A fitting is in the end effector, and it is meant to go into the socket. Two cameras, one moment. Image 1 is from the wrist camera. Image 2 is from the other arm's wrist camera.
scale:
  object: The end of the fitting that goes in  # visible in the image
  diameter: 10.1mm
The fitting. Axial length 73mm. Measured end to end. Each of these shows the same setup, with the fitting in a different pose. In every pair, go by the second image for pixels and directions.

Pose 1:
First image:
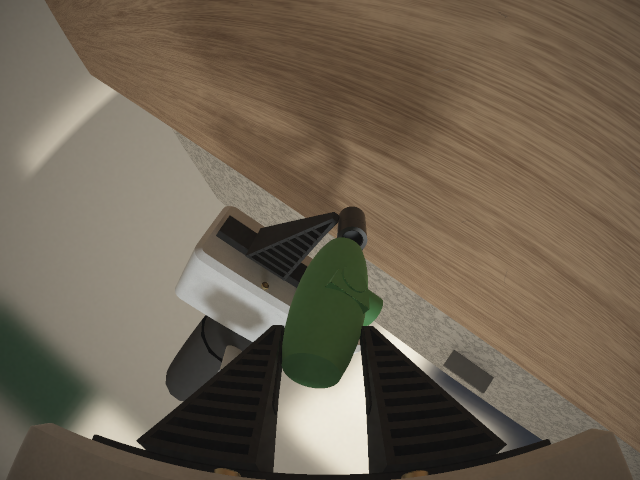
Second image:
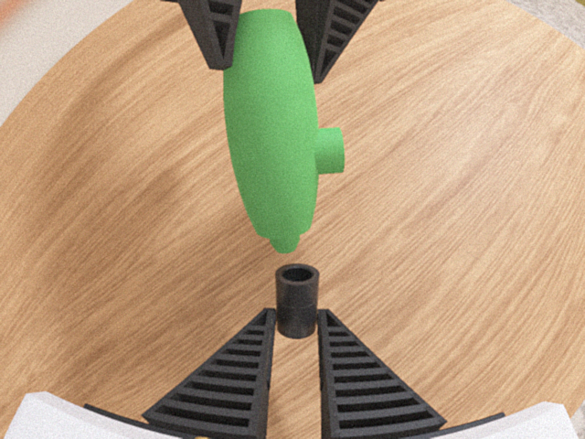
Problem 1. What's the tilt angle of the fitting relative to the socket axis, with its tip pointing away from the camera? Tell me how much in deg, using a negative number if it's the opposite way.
3.7
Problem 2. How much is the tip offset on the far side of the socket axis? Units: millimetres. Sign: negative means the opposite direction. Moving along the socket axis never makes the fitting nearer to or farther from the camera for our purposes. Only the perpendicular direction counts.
0
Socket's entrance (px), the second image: (297, 273)
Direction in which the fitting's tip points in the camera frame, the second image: [0.09, 0.92, 0.38]

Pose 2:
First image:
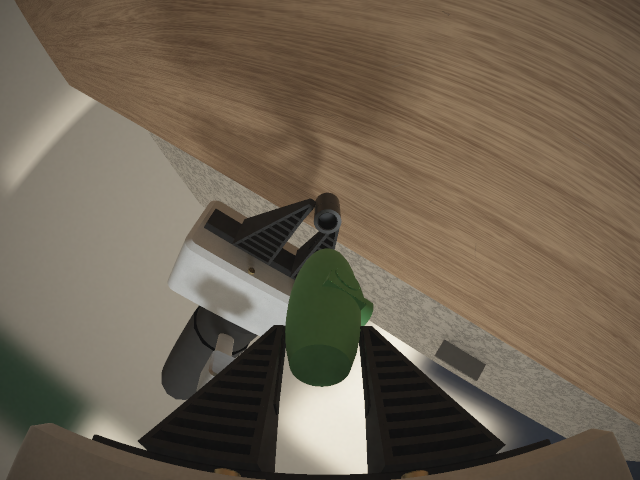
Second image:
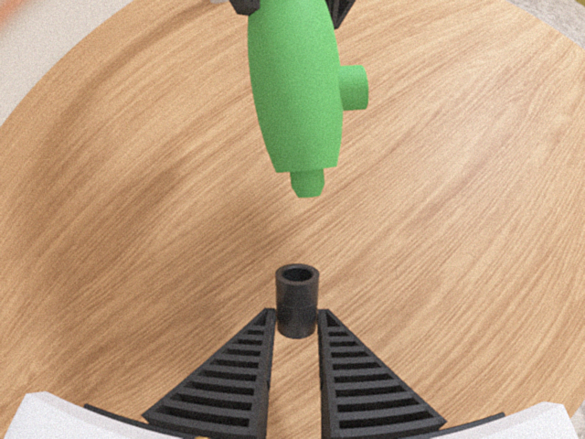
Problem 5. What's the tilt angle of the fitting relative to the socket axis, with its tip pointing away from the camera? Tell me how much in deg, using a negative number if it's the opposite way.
-5.8
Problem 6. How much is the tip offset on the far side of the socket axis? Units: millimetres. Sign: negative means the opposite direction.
-4
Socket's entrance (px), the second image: (297, 273)
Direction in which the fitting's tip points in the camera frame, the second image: [0.11, 0.97, 0.21]
